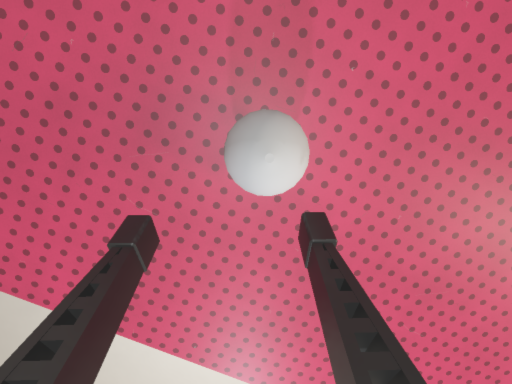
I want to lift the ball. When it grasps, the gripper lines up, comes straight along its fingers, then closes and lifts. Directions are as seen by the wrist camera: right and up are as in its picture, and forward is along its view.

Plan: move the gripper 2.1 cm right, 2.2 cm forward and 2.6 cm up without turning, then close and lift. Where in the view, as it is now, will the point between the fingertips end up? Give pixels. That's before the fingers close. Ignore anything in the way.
(275, 168)

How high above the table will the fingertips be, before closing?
2.3 cm

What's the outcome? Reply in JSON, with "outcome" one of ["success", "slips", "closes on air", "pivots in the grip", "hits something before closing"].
{"outcome": "success"}

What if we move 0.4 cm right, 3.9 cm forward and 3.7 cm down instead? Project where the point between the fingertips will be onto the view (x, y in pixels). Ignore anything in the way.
(243, 279)
